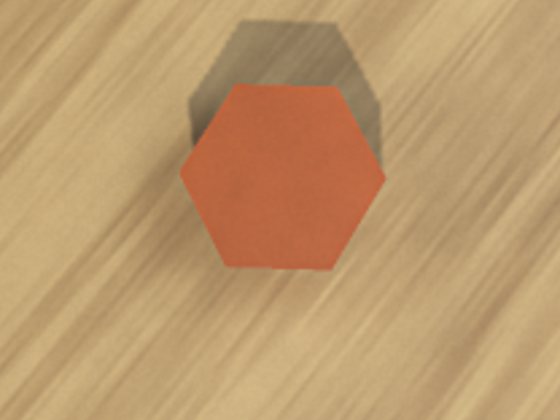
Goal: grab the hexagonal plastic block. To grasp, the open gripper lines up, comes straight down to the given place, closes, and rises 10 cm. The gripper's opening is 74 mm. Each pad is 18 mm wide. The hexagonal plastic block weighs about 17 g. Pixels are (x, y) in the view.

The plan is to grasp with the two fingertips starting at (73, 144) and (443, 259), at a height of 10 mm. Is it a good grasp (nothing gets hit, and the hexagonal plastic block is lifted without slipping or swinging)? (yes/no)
yes
